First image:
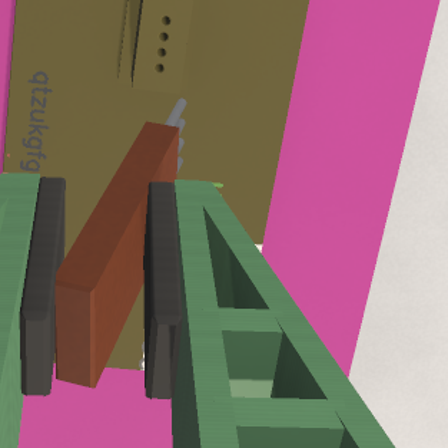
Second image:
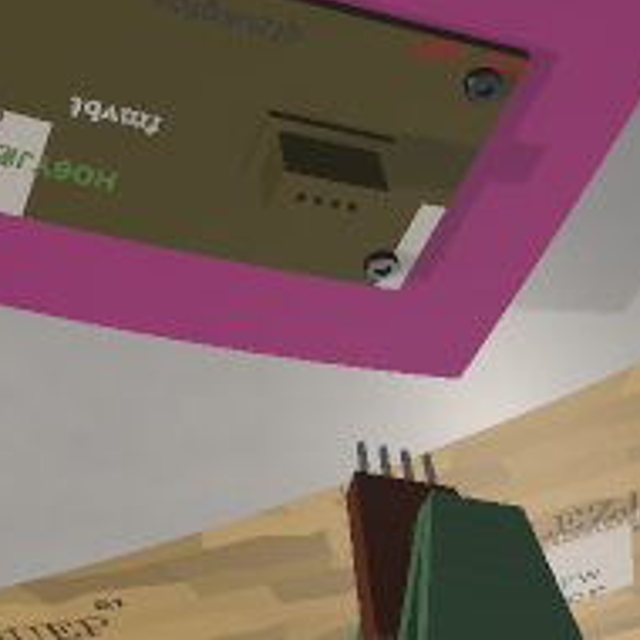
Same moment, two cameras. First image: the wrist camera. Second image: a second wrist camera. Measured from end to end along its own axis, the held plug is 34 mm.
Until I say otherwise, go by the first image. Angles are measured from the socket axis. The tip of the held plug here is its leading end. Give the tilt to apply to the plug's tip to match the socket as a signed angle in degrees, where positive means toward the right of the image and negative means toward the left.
-18°
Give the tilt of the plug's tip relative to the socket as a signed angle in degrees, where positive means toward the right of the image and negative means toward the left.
+18°
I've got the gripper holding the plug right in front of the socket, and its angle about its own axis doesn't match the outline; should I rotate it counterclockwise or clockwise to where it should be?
Rotate it 4° clockwise.
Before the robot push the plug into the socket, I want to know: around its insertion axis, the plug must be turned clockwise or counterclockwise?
Clockwise
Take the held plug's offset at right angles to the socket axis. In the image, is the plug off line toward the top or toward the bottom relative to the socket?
Toward the top
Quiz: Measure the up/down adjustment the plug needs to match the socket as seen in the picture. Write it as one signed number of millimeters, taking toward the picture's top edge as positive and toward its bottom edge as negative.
-1 mm
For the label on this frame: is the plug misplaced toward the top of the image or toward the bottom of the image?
Top
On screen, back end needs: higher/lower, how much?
Higher, 10°
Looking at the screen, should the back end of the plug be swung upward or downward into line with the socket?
upward
